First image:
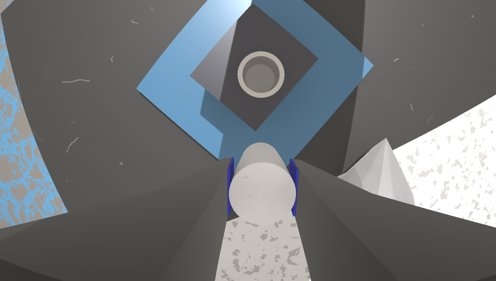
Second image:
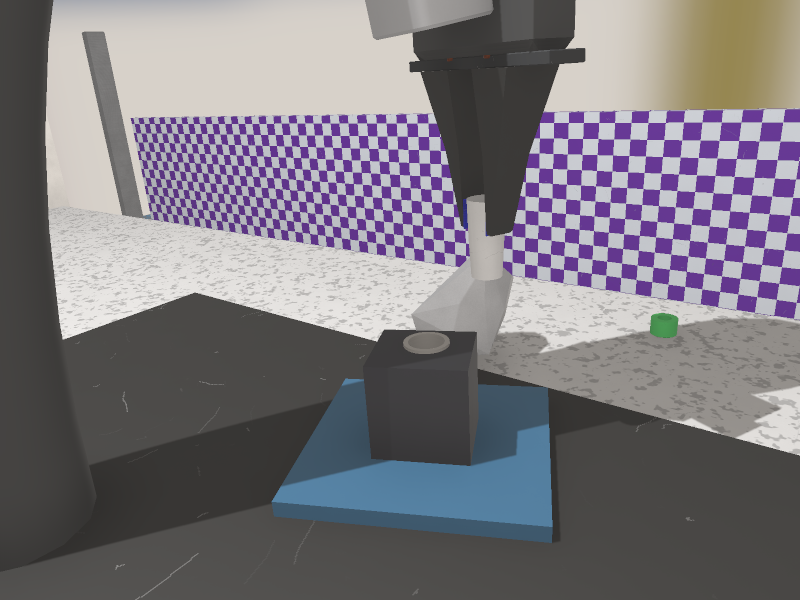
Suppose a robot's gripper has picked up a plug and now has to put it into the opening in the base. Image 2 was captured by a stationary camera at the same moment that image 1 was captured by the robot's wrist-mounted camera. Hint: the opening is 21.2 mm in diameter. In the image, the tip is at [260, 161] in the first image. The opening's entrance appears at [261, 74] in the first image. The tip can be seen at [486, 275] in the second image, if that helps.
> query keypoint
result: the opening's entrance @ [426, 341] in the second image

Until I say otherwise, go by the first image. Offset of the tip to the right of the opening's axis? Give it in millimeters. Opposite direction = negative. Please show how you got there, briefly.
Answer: Tip at [260, 161], opening at [261, 74]
Gap along the axis ≈ 30.8 mm
Pushed straight in, it lands at [259, 148]
Its miss has a component of 1.1 px to the left
Scale that way ≈ 1.75 px/mm
Offset = 1.1 / 1.75 = 0.6 mm
So: -0.6

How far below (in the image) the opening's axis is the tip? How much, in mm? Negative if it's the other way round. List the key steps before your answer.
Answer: Tip at [260, 161], opening at [261, 74]
Gap along the axis ≈ 30.8 mm
Pushed straight in, it lands at [259, 148]
Its miss has a component of 74.6 px toward the bottom of the picture
Scale that way ≈ 1.75 px/mm
Offset = 74.6 / 1.75 = 42.6 mm
So: +42.6

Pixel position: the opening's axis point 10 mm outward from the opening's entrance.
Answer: [261, 73]

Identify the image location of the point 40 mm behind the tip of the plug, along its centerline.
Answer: [262, 189]

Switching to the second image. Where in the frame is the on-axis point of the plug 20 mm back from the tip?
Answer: [486, 242]

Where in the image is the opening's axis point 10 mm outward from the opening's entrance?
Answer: [425, 325]

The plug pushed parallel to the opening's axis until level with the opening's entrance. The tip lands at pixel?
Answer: [487, 323]

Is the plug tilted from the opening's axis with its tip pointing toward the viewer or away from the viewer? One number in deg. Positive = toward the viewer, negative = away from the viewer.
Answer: 0
